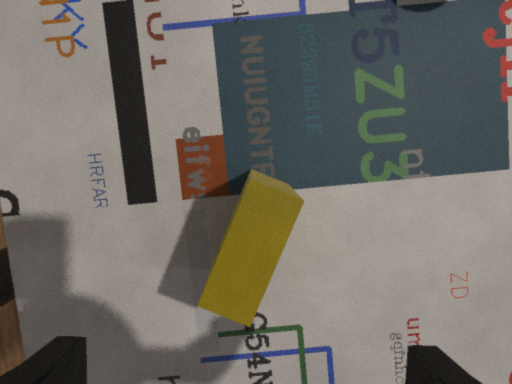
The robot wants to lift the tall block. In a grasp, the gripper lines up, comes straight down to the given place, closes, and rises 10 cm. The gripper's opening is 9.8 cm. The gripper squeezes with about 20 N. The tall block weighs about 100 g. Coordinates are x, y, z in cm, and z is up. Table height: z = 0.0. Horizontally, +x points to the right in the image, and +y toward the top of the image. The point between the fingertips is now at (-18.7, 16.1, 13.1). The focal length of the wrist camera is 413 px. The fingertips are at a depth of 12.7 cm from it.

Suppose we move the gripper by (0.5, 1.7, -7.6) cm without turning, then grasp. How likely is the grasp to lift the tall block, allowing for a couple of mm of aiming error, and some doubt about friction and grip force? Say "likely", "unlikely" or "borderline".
likely
